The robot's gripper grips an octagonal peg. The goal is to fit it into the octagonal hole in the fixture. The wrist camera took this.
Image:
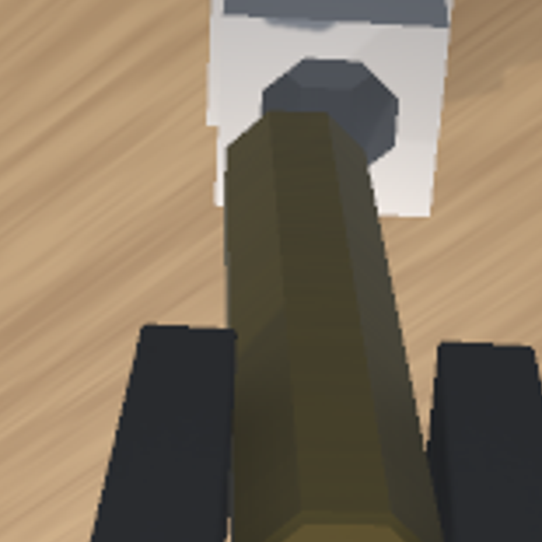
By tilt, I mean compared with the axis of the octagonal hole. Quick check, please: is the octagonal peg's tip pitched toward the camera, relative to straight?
No
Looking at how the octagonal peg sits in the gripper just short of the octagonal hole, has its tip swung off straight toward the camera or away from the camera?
Its tip has swung 9° away from the camera.
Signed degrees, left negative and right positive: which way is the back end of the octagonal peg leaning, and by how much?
+4°
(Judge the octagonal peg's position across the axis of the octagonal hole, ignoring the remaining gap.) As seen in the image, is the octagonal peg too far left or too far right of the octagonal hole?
Too far left
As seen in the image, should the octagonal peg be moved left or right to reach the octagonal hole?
Right
